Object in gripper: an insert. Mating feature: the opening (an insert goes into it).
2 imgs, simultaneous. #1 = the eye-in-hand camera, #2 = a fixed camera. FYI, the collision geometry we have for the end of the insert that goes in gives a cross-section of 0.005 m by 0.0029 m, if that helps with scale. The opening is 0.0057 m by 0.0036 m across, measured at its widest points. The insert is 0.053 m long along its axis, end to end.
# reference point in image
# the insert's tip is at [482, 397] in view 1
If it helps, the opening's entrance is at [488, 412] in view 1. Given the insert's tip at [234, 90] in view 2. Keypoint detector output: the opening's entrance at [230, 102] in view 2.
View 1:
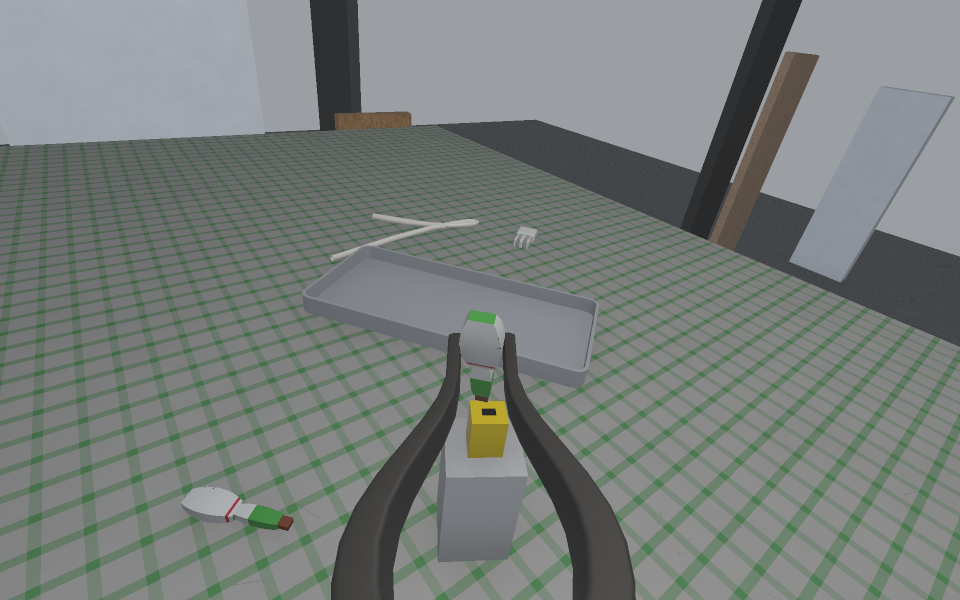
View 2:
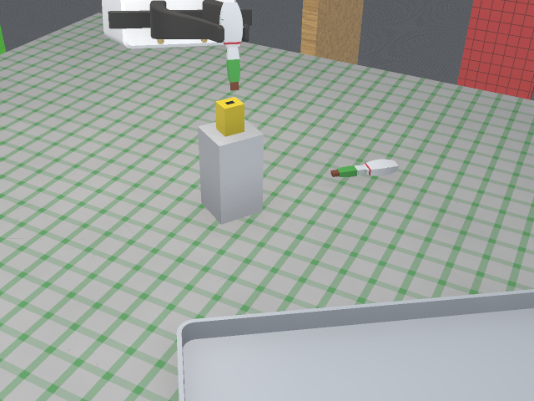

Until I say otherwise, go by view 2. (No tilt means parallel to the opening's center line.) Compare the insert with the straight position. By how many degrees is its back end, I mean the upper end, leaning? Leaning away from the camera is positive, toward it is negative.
+20°
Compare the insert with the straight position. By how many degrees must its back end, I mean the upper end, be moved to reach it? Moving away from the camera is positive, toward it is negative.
-20°
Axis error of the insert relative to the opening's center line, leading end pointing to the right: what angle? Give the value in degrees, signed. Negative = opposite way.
+2
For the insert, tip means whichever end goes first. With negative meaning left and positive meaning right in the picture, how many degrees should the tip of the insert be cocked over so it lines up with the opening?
-2°
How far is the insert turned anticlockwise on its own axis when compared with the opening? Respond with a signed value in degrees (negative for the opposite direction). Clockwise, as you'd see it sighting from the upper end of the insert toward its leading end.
-17
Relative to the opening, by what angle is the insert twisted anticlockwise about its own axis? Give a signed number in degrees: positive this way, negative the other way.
-17
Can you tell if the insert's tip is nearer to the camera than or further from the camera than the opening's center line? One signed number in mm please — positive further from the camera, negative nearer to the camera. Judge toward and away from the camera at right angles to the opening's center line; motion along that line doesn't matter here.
+1.8
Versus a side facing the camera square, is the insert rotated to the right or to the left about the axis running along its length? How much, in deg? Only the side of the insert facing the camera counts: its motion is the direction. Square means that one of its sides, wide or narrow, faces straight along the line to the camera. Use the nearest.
Can't tell exactly from this view: probably between 15° left and 44° right. A closer look or another angle would help.
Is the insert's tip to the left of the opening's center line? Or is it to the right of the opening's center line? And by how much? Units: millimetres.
3.1 mm right
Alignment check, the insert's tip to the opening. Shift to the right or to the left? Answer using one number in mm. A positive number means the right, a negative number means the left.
-3.1
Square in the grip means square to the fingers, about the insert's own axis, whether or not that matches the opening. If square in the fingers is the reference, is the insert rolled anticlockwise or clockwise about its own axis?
Clockwise
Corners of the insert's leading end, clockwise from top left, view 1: [476, 393], [489, 395], [487, 402], [474, 400]
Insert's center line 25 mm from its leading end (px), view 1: [482, 365]
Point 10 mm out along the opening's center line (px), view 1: [491, 393]
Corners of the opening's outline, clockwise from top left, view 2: [224, 102], [232, 100], [235, 102], [227, 104]
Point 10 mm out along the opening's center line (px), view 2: [229, 88]
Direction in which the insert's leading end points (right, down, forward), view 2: [0.04, 0.97, 0.24]
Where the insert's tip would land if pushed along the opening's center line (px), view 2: [234, 101]
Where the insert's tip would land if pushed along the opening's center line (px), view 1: [480, 412]
